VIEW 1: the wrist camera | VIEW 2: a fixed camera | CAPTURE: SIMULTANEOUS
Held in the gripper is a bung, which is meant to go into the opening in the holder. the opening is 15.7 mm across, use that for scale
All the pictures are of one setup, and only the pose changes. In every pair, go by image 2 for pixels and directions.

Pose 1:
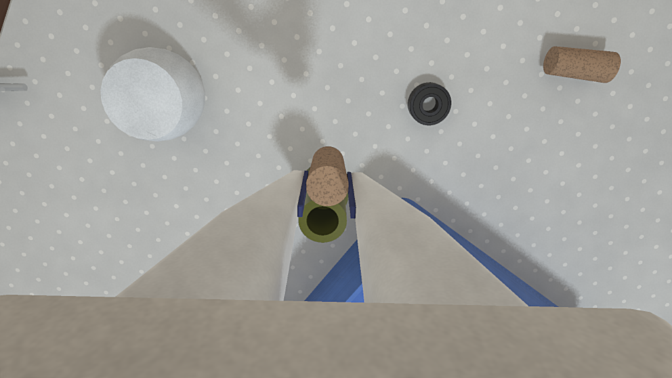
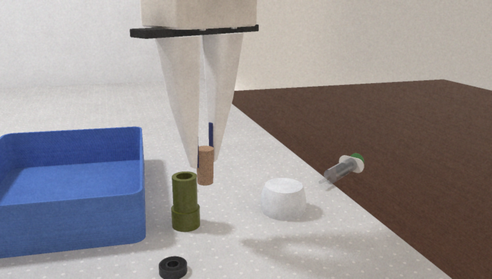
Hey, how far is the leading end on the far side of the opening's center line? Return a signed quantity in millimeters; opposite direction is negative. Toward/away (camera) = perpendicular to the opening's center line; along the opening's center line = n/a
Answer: -24.7
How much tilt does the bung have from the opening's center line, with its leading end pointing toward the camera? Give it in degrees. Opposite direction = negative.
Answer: 0
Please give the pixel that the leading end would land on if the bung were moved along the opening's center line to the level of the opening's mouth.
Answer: (205, 185)

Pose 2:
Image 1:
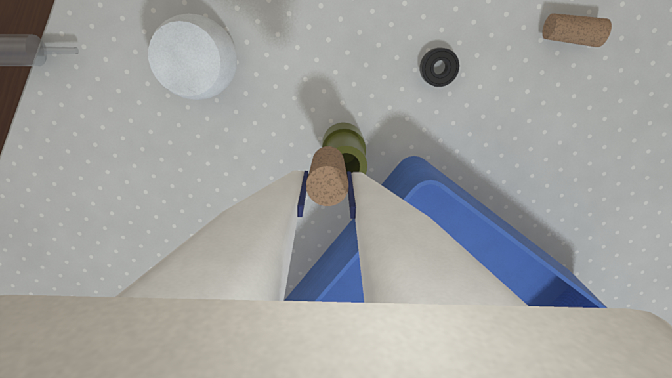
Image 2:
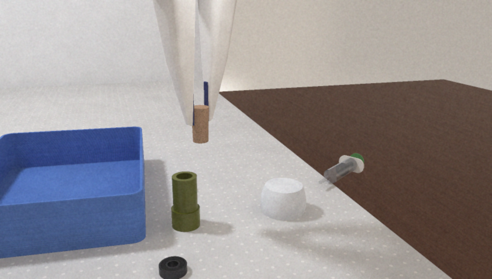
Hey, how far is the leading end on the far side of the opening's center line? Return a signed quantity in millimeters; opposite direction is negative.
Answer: -3.9
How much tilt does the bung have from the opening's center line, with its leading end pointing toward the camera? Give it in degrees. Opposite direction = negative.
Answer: 0
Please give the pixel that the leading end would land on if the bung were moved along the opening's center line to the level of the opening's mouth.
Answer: (201, 177)

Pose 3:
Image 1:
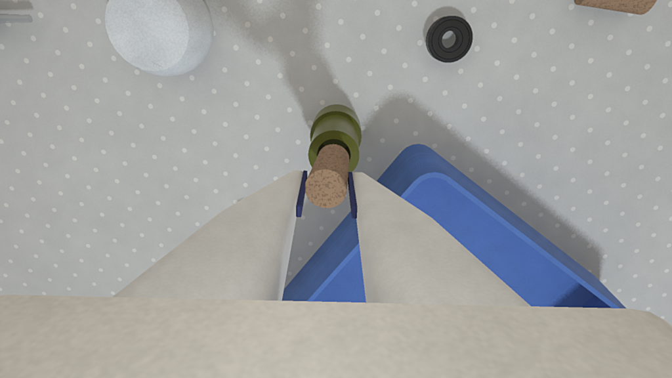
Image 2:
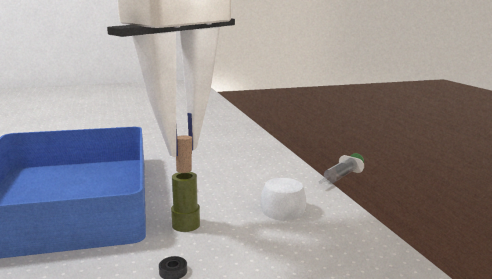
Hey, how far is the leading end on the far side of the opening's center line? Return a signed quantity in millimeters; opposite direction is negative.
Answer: -0.1
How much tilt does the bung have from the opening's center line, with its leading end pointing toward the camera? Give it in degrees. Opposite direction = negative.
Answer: 4
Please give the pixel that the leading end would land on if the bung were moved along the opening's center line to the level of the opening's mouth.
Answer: (184, 176)
